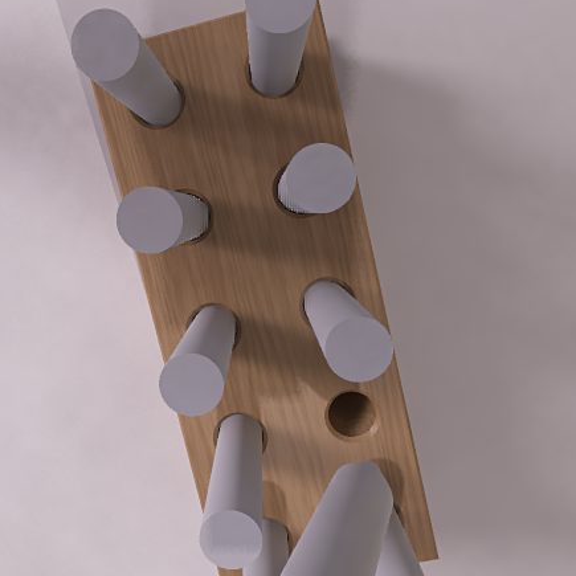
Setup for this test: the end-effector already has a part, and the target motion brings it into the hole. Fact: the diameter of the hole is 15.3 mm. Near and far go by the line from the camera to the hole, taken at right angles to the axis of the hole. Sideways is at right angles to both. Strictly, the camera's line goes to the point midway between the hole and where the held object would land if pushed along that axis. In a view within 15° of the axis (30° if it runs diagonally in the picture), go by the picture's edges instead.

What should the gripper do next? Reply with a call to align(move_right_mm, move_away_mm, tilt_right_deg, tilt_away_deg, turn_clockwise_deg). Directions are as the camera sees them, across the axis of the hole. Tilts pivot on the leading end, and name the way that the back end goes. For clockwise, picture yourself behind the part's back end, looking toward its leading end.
align(1.0, -2.0, 20, 13, 0)

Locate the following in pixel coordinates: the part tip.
(371, 468)

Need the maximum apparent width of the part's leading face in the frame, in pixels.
15

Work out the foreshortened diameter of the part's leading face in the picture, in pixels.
12

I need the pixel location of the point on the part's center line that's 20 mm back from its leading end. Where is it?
(355, 509)

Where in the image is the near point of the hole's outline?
(343, 394)

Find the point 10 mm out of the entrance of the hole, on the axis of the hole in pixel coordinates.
(359, 431)

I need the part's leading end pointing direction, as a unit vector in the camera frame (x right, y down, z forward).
[0.46, -0.03, 0.89]

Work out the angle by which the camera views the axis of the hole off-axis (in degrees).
28

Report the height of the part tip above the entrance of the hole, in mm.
24.8

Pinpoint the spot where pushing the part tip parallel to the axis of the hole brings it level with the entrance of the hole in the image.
(352, 422)

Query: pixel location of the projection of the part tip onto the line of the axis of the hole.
(372, 460)

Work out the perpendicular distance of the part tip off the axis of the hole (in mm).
2.2
